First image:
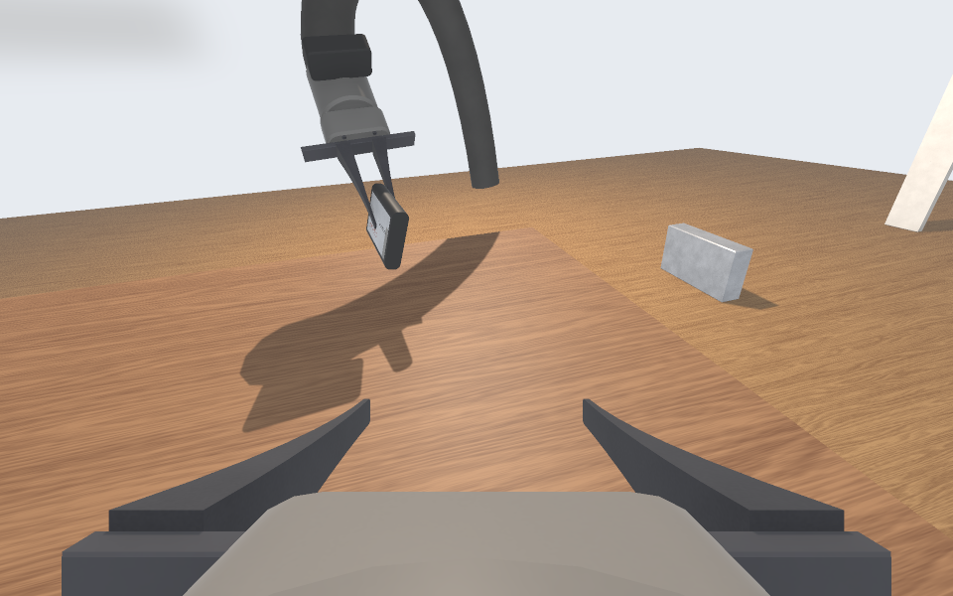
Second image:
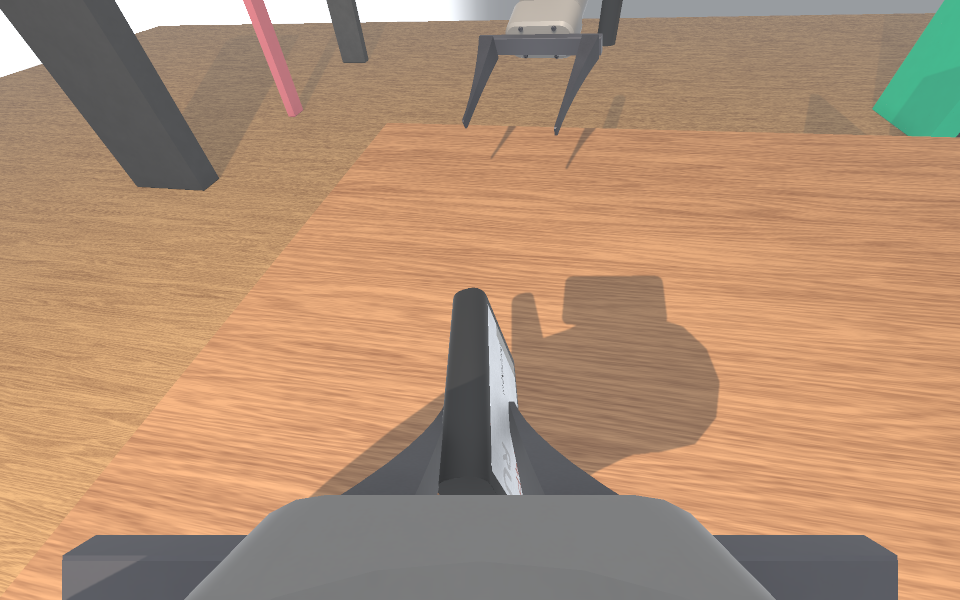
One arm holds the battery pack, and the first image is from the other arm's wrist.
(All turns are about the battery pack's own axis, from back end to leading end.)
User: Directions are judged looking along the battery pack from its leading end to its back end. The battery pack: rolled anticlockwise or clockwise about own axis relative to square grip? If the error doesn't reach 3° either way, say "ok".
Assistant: Clockwise
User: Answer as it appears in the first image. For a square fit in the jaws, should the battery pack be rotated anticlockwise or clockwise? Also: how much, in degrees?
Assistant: 19° anticlockwise
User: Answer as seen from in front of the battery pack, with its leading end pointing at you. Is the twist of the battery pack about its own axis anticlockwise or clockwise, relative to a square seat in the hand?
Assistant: Clockwise
